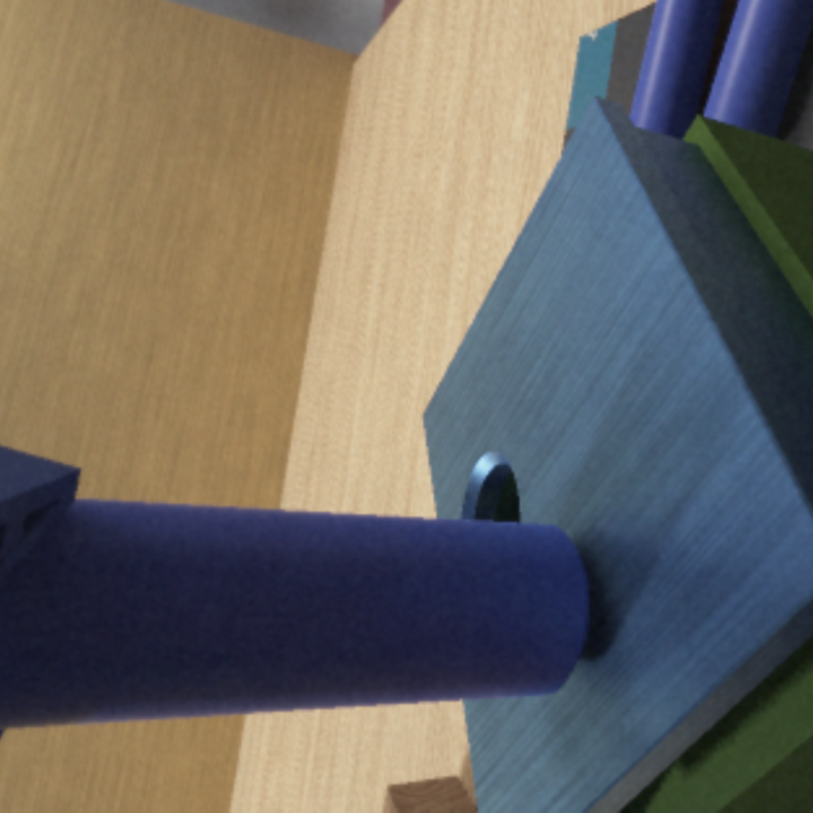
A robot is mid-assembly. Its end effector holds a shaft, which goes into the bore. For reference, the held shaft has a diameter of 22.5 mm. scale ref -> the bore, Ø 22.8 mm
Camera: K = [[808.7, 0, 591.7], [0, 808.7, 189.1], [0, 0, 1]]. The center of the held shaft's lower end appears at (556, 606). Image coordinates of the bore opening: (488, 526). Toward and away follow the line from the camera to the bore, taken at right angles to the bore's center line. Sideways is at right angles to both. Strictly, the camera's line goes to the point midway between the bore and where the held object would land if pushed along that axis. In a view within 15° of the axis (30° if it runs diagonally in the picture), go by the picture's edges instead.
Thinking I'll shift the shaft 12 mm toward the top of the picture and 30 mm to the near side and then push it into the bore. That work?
Not yet. That move goes the wrong way. Swing the shaft's back end 2° toward the bottom of the picture, pivoting on its tip. Shift the shaft 12 mm toward the top of the picture and 30 mm to the far side. Then guide it straight in.
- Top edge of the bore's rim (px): (490, 462)
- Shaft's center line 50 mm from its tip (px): (197, 606)
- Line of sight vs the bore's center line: 66°
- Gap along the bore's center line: 2 mm
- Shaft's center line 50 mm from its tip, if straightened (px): (191, 623)
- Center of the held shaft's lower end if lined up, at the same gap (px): (477, 526)
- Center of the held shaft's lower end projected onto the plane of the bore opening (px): (568, 605)
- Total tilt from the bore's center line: 3°
